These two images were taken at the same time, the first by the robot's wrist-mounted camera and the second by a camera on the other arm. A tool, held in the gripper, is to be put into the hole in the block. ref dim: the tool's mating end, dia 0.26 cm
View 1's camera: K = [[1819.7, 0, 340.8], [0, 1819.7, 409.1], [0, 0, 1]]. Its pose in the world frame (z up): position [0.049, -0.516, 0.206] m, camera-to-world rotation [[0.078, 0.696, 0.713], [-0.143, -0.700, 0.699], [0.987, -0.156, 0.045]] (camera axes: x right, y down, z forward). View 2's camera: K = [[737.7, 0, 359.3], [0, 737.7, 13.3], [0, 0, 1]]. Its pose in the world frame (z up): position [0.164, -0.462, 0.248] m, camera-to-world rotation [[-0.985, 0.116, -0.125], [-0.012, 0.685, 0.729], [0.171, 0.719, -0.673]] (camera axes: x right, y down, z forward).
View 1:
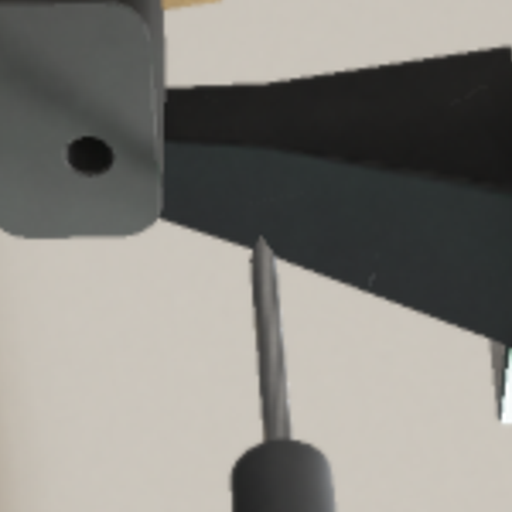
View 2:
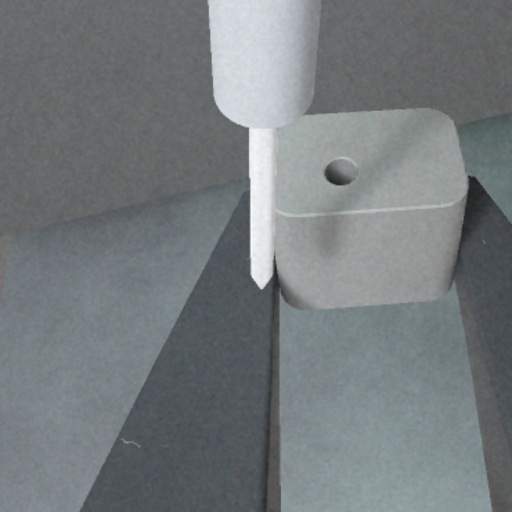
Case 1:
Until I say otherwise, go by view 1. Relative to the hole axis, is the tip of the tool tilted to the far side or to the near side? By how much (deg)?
6 degrees to the far side
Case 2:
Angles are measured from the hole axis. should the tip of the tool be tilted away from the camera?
no
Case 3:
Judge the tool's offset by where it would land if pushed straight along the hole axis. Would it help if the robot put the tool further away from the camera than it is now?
No
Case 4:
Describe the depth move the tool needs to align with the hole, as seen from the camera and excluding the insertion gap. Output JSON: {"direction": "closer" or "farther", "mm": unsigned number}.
{"direction": "closer", "mm": 9.6}
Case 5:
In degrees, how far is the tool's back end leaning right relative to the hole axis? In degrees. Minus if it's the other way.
1
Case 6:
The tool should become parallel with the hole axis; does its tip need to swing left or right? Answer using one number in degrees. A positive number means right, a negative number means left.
1
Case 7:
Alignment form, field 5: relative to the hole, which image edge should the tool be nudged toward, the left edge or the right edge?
Left edge
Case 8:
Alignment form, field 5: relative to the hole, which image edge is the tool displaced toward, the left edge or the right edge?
Right edge
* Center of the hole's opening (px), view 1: (88, 156)
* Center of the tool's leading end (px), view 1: (261, 237)
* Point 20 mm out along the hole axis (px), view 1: (78, 294)
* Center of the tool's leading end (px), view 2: (261, 287)
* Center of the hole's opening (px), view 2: (340, 170)
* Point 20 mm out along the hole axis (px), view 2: (337, 71)
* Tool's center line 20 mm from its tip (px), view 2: (263, 194)
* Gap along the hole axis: 0.2 mm
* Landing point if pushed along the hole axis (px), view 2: (262, 288)
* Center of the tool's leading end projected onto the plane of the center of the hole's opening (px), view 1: (261, 236)
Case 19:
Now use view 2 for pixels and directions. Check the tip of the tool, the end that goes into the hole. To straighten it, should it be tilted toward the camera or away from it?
Toward the camera
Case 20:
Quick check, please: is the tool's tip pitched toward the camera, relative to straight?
No
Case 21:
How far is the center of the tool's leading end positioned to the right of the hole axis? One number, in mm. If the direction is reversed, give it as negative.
-11.6
